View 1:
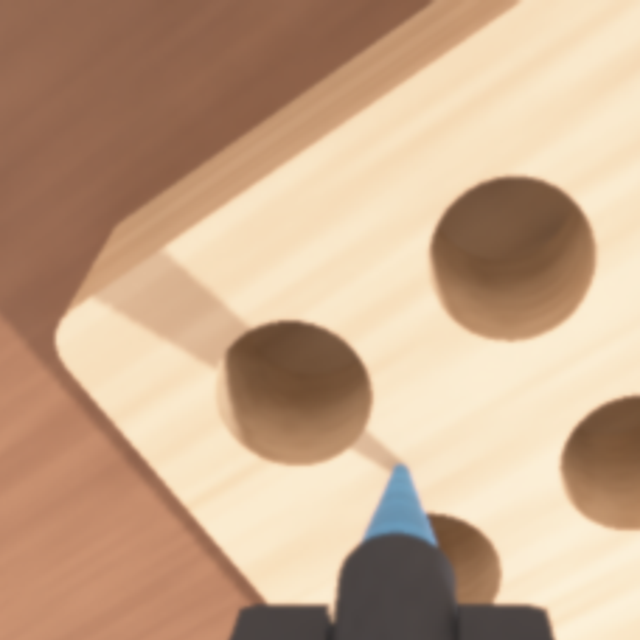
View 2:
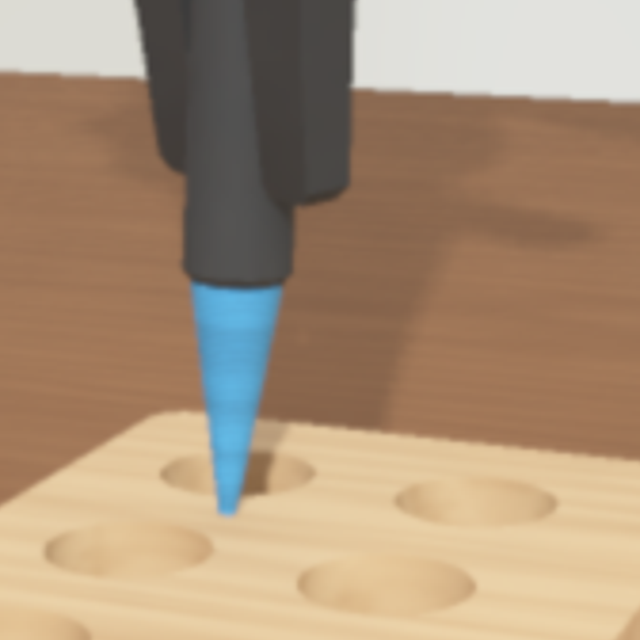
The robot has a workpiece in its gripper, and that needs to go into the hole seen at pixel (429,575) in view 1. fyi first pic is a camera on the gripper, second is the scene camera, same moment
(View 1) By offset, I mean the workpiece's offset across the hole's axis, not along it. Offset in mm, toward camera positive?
11.4 mm

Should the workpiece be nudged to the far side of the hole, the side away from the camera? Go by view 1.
Yes

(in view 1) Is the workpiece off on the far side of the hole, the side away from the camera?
No

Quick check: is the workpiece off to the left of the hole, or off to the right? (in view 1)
It's off to the left.

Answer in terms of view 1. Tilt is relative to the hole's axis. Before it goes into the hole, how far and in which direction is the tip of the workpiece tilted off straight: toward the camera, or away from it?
3° away from the camera
